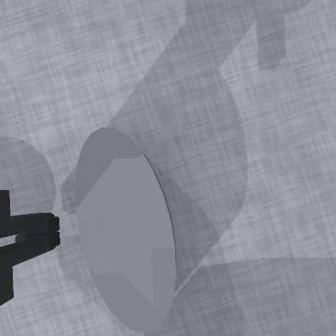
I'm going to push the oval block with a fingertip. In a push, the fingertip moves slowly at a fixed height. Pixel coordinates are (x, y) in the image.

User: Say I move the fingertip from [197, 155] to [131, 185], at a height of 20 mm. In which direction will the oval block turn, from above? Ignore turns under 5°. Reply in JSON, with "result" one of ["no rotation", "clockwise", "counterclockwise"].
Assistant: {"result": "counterclockwise"}
